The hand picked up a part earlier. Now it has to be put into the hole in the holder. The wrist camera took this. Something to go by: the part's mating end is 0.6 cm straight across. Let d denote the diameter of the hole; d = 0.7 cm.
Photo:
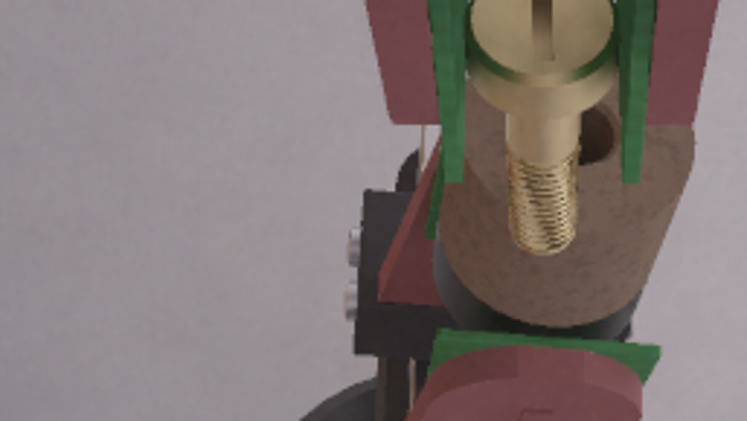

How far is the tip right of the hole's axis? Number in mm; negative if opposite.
-0.6
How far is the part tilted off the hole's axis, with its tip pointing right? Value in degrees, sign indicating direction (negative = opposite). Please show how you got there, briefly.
Tip at [542, 227]
20 mm back along its center line: [542, 78]
If it were straight, that would be at [583, 81]
The difference has a component of 40.1 px left
At about 13.26 px/mm, that's 40.1 / 13.26 = 3.0 mm
Its back end leans asin(3.0 / 20) = 9° that way, so its tip points right
Final answer: 9
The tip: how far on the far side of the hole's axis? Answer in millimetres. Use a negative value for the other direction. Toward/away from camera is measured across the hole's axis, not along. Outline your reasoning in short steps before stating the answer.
Tip at [542, 227], hole at [577, 129]
Gap along the axis ≈ 0.6 mm
Pushed straight in, it lands at [541, 231]
Its miss has a component of 107.9 px toward the camera
Scale that way ≈ 9.16 px/mm
Offset = 107.9 / 9.16 = 11.8 mm
Final answer: -11.8
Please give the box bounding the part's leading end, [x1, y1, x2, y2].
[509, 200, 576, 255]
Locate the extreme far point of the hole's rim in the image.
[585, 99]
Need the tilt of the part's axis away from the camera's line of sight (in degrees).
34
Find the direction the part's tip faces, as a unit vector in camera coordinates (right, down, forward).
[-0.03, 0.42, 0.91]
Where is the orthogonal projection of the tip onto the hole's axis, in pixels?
[578, 125]
